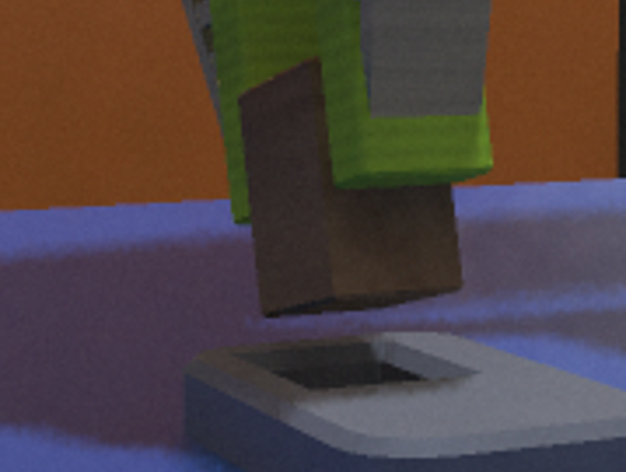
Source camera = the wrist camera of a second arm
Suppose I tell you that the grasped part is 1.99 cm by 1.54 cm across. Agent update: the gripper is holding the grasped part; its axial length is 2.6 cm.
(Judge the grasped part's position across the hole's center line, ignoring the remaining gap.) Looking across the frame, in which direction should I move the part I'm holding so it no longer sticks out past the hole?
To the left.

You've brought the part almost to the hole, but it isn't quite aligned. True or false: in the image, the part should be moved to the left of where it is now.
True

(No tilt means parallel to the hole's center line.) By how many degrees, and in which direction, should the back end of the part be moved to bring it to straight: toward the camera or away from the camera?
12°, toward the camera

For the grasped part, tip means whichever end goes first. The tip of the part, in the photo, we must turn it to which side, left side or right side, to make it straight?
left

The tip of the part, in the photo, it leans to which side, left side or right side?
right
